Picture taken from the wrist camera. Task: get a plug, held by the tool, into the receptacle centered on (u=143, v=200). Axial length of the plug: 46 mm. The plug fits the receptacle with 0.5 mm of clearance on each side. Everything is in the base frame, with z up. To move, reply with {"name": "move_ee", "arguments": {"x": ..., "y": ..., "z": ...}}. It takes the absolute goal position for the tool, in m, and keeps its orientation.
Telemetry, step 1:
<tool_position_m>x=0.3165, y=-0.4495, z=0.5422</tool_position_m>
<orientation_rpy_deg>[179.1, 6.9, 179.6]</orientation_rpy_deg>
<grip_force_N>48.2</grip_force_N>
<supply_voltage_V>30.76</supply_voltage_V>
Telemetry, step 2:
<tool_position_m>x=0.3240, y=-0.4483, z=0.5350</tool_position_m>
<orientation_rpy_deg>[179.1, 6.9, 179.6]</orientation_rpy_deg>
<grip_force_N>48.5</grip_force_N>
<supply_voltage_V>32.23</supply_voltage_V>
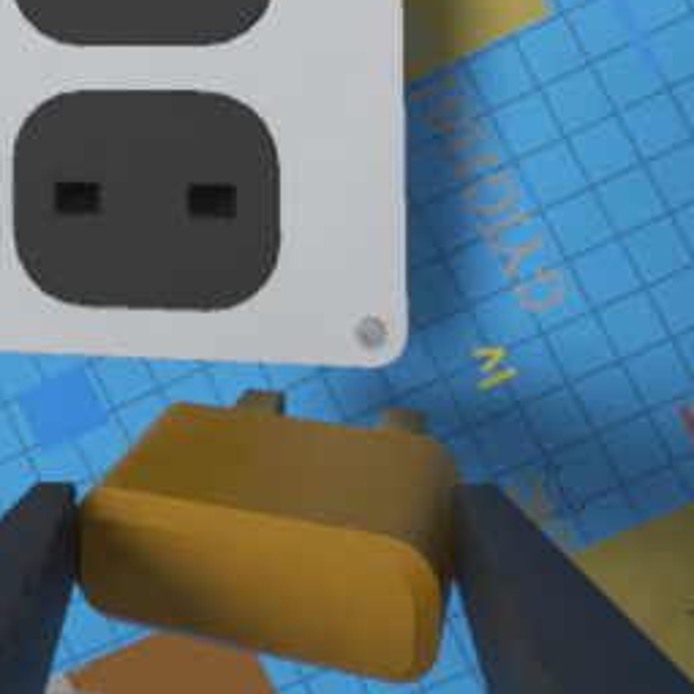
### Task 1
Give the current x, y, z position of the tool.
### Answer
x=0.3240, y=-0.4483, z=0.5350
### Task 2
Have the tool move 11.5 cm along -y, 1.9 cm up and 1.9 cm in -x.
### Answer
{"name": "move_ee", "arguments": {"x": 0.3050, "y": -0.5633, "z": 0.5540}}
